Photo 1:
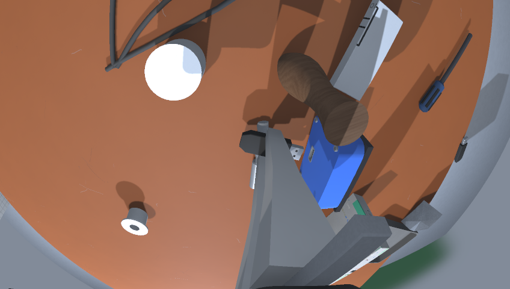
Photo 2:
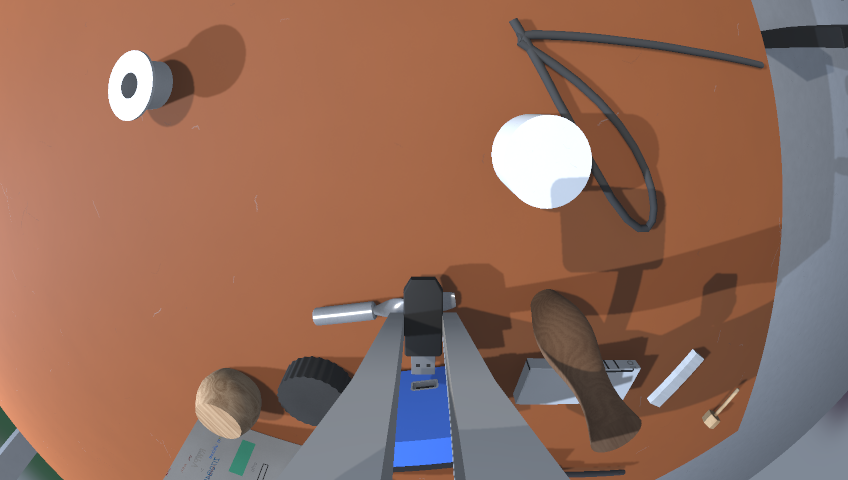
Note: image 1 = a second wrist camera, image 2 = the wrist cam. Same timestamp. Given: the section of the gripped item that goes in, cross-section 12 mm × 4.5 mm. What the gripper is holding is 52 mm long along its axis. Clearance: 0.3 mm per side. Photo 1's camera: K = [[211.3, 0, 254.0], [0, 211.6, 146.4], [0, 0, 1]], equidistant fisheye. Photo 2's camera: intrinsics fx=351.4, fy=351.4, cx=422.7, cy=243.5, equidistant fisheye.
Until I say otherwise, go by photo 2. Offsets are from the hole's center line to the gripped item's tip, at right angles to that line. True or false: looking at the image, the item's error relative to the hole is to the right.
True

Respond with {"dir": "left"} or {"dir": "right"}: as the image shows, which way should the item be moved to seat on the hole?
{"dir": "left"}

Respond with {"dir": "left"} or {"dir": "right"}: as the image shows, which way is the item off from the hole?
{"dir": "right"}

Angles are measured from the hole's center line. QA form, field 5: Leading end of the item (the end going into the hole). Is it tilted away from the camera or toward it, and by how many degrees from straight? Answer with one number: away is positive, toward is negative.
-5°

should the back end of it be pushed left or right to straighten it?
left

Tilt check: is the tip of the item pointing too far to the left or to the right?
left

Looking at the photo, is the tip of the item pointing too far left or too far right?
It's pointing too far left.
